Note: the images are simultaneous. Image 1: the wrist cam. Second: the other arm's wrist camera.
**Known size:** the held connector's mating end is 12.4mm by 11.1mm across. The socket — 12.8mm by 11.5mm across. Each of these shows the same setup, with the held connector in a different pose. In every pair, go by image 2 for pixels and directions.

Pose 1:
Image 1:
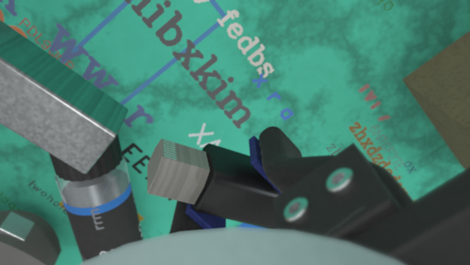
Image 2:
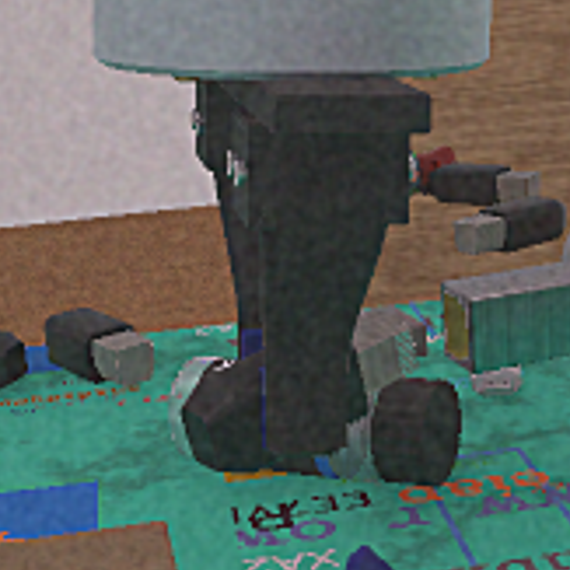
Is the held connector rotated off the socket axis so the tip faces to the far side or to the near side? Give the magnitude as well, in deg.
far side, 11 degrees
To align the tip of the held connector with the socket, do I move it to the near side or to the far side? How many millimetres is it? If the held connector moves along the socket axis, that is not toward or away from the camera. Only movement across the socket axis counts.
far side, 2 mm
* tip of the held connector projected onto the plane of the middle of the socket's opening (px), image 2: (460, 331)
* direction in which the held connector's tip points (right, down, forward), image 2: [0.73, -0.37, 0.58]

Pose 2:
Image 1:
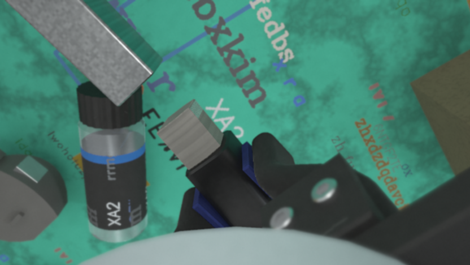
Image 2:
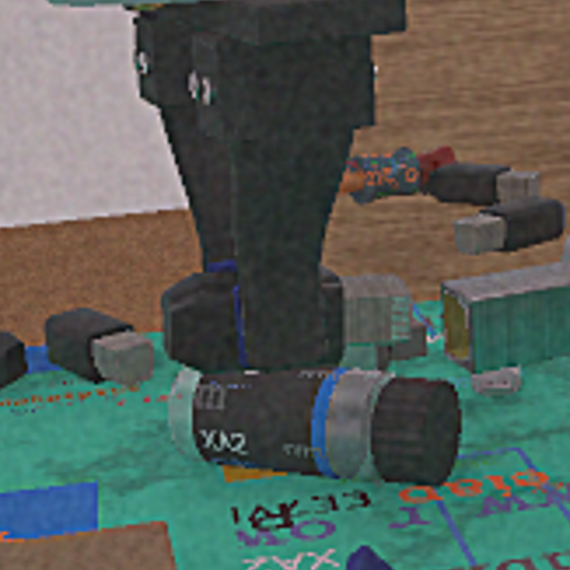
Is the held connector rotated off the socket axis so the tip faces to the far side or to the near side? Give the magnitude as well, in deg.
near side, 1 degree
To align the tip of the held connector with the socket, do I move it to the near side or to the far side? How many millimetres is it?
far side, 5 mm
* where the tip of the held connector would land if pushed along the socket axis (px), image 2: (461, 300)
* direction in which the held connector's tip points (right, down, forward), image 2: [0.92, -0.06, 0.40]

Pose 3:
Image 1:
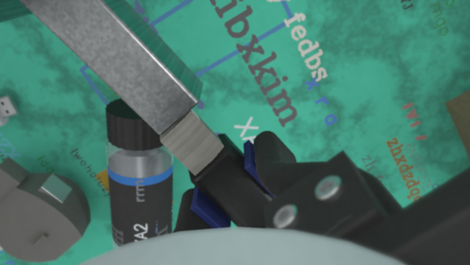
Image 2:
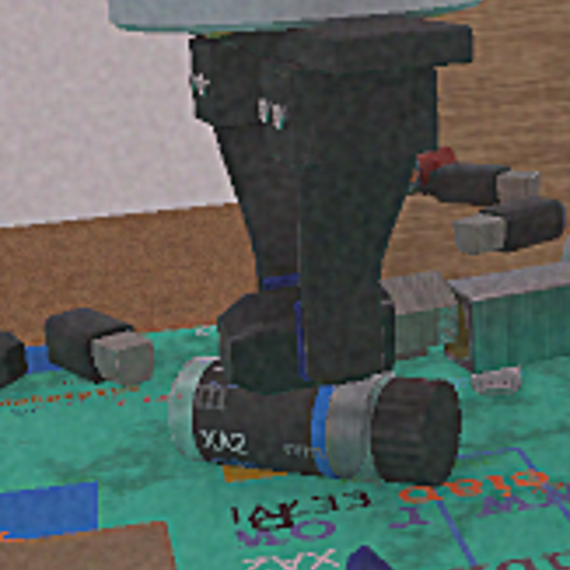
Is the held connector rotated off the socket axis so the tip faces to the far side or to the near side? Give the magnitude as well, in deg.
near side, 2 degrees
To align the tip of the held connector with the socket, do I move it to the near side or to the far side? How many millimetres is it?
near side, 2 mm
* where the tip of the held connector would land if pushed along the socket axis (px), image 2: (449, 309)
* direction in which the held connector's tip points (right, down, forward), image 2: [0.90, -0.17, 0.40]

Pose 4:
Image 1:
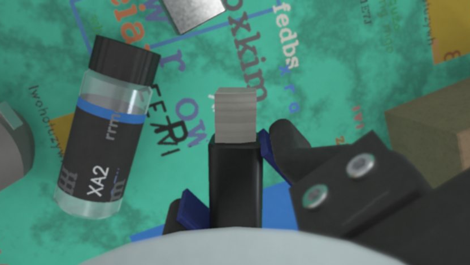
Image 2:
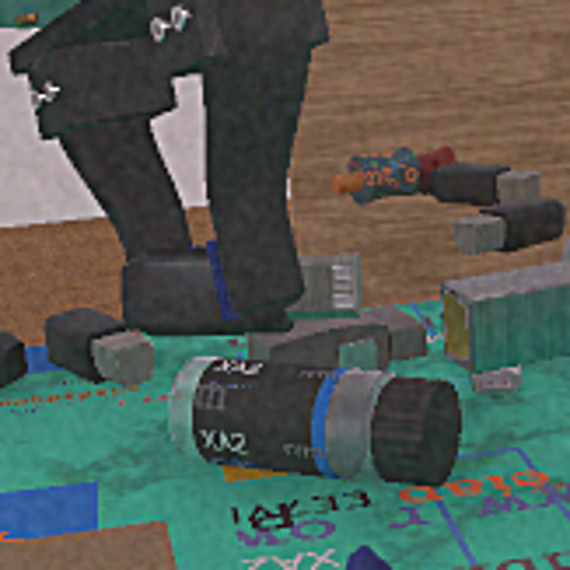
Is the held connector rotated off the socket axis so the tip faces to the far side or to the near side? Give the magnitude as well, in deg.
near side, 26 degrees
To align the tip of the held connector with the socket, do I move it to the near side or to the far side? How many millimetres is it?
far side, 3 mm
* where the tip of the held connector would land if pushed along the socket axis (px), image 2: (451, 270)
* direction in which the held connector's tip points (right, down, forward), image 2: [1.00, -0.03, -0.01]

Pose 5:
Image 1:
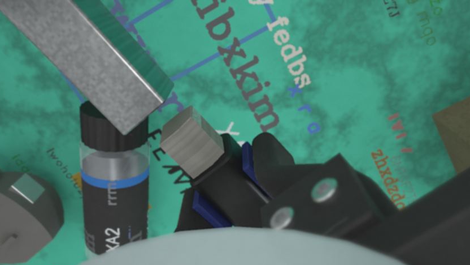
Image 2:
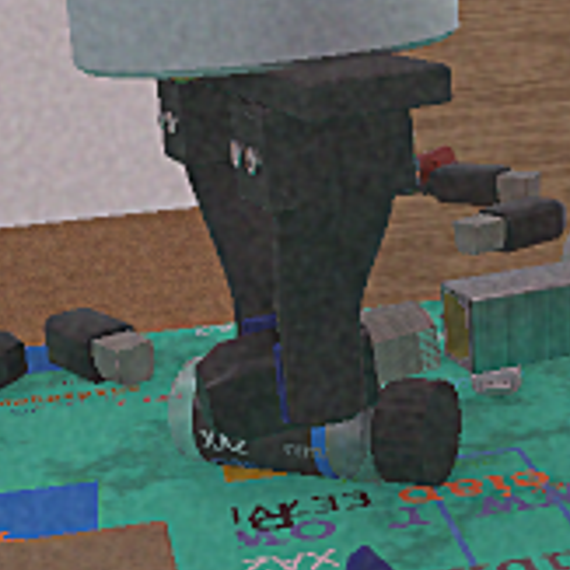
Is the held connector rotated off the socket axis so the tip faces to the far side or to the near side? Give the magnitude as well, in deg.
near side, 2 degrees
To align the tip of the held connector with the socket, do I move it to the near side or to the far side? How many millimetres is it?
far side, 2 mm
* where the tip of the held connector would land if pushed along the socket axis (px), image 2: (461, 331)
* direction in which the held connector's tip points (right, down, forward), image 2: [0.89, -0.25, 0.38]
